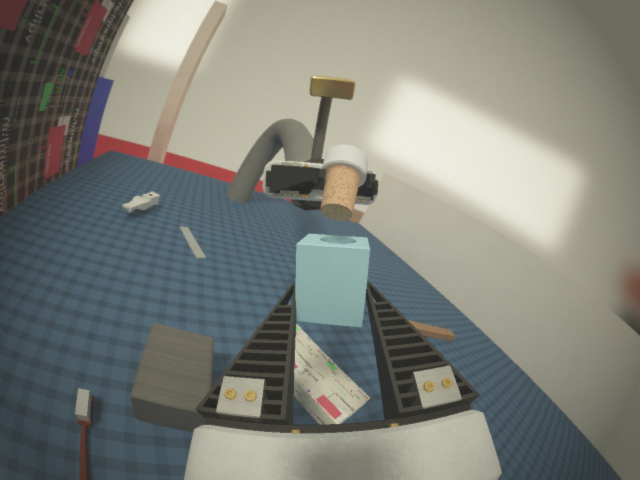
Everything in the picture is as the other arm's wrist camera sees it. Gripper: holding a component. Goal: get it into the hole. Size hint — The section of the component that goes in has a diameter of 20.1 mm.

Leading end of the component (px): (336, 212)
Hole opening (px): (338, 240)
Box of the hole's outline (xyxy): [319, 236, 356, 243]
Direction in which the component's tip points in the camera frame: [-0.20, 0.90, -0.40]
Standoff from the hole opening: 15.5 mm
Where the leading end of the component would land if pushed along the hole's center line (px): (335, 239)
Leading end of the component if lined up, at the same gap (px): (339, 212)
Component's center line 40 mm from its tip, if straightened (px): (339, 142)

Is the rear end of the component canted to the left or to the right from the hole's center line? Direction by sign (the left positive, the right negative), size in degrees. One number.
-7

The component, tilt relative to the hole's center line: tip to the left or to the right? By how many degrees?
Left, 7°

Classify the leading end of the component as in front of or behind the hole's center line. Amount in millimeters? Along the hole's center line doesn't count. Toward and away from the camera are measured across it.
Can't tell exactly from this view: probably between 10.0 mm in front and 4.0 mm behind. A closer look or another angle would help.

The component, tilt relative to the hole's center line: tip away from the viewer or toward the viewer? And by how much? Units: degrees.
Toward, 35°
